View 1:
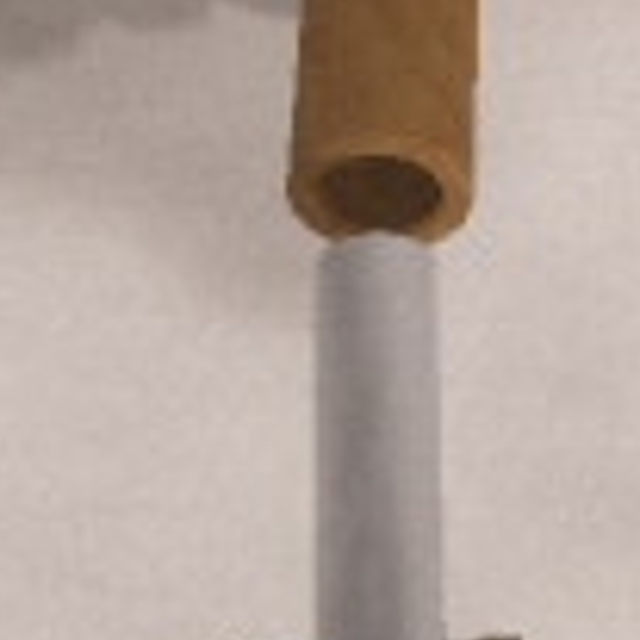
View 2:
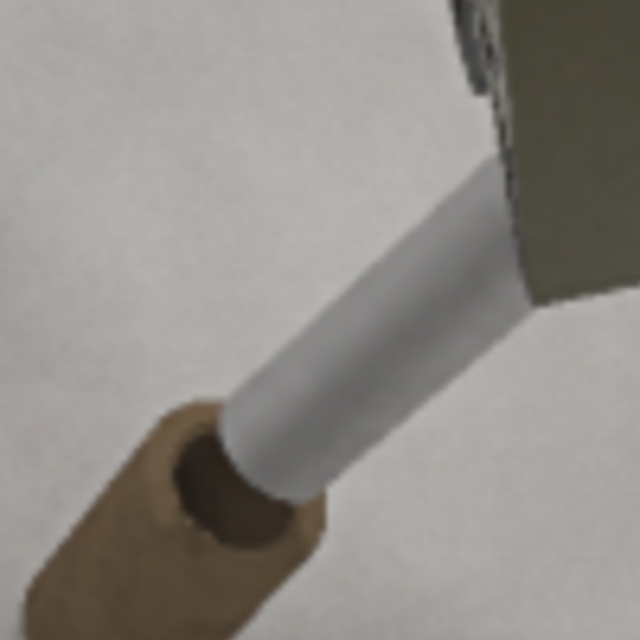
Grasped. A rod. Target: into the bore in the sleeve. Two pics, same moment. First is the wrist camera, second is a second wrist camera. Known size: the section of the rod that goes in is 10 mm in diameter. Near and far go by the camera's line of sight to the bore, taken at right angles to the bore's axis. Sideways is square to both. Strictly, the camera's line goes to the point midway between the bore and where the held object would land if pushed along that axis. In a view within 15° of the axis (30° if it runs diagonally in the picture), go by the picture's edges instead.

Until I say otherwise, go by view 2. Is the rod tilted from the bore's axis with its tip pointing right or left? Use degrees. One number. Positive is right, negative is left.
-6
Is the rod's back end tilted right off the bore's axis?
yes
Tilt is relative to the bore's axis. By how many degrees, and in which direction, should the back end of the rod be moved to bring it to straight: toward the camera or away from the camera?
8°, toward the camera
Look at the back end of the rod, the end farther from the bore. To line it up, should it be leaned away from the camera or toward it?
Toward it
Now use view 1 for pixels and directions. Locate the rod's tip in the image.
(376, 263)
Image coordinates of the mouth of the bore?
(380, 198)
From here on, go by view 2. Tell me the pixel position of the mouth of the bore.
(238, 485)
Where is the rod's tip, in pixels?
(275, 444)
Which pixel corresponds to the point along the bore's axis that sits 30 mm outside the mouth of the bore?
(415, 281)
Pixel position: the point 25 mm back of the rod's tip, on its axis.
(475, 268)
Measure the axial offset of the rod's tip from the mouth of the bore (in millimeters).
6.8 mm
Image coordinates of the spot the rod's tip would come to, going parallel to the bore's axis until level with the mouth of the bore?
(239, 485)
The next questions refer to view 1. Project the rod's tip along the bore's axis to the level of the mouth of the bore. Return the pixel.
(379, 199)
